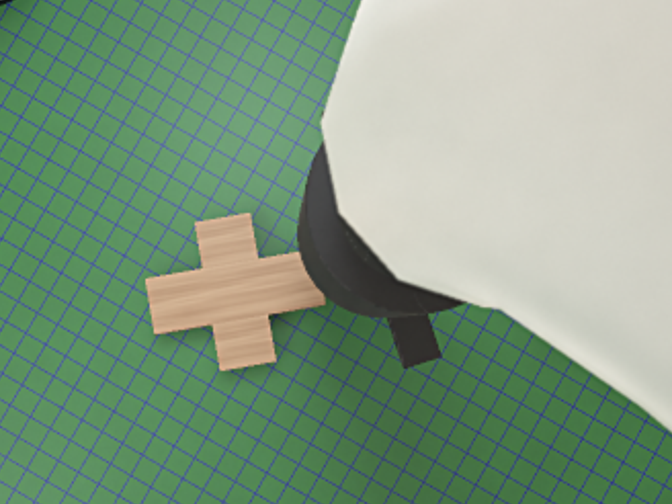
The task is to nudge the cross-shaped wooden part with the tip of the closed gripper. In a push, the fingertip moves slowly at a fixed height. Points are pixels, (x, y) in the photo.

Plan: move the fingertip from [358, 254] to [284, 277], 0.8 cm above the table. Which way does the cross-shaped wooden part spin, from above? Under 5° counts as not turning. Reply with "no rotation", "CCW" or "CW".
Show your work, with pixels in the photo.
In the photo, it goes mostly left.
The center of mass is at [236, 292].
The push's line passes through the center of mass.
Pushing left, through the center of mass, slides it with almost no turn.
Answer: no rotation
